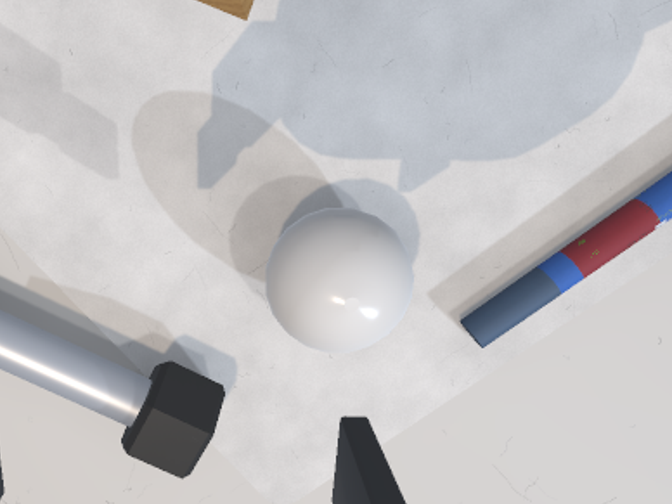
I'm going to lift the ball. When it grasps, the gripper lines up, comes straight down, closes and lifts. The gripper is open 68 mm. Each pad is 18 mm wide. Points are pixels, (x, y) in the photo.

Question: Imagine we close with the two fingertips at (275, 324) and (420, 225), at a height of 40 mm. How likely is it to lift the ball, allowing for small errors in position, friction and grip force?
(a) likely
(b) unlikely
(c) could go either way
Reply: c
